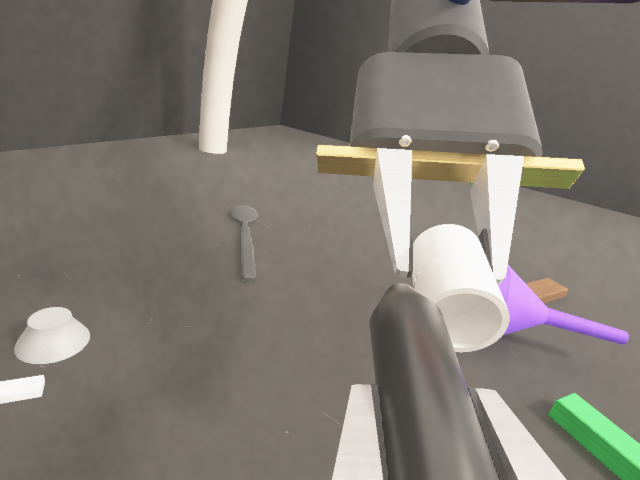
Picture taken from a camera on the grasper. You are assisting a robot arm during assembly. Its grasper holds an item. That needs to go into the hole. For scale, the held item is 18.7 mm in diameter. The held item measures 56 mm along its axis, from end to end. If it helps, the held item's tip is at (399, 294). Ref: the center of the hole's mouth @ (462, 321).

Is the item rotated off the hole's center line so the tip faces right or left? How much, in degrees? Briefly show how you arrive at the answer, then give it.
Tip at (399, 294)
30 mm back along its center line: (419, 384)
If it were straight, that would be at (405, 383)
The difference has a component of 13.3 px right
At about 4.68 px/mm, that's 13.3 / 4.68 = 2.8 mm
Its back end leans asin(2.8 / 30) = 5° that way, so its tip points left
Answer: 5 degrees left
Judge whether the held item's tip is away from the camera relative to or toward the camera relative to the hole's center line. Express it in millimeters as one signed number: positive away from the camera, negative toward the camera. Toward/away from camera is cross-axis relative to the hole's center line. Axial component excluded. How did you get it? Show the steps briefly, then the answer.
Tip at (399, 294), hole at (462, 321)
Gap along the axis ≈ 1.2 mm
Pushed straight in, it lands at (399, 291)
Its miss has a component of 37.4 px toward the camera
Scale that way ≈ 2.63 px/mm
Offset = 37.4 / 2.63 = 14.2 mm
Answer: -14.2
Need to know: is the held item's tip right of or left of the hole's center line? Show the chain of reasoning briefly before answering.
Tip at (399, 294), hole at (462, 321)
Gap along the axis ≈ 1.2 mm
Pushed straight in, it lands at (399, 291)
Its miss has a component of 57.5 px left
Scale that way ≈ 3.56 px/mm
Offset = 57.5 / 3.56 = 16.2 mm
Answer: left
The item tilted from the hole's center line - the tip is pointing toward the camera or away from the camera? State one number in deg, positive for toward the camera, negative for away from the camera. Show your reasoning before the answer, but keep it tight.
Tip at (399, 294)
30 mm back along its center line: (419, 384)
If it were straight, that would be at (405, 383)
The difference has a component of 2.7 px away from the camera
At about 3.09 px/mm, that's 2.7 / 3.09 = 0.9 mm
Its back end leans asin(0.9 / 30) = 2° that way, so its tip points toward the camera
Answer: 2
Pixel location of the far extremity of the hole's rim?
(465, 347)
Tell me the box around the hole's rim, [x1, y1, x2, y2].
[425, 293, 501, 347]
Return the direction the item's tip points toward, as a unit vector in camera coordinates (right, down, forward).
[0.03, -0.53, 0.85]
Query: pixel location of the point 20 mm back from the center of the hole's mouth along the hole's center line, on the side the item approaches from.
(477, 378)
